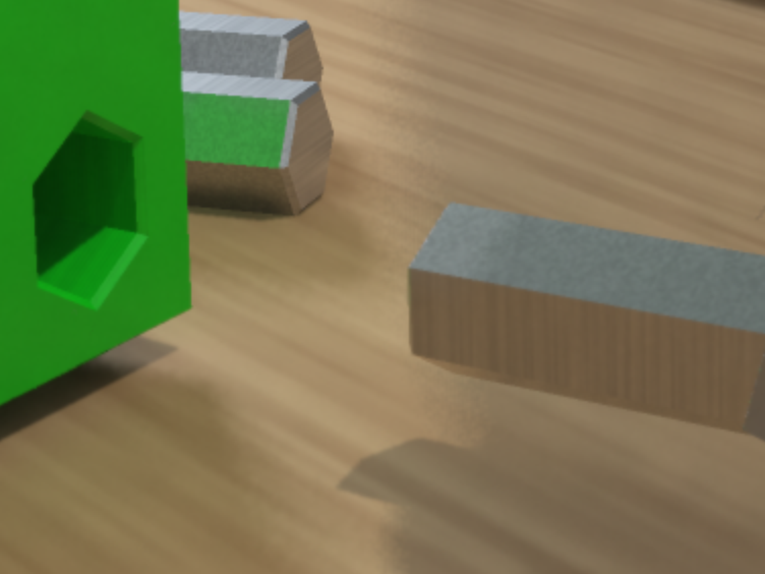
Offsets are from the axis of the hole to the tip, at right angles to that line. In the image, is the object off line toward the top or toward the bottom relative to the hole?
Toward the bottom
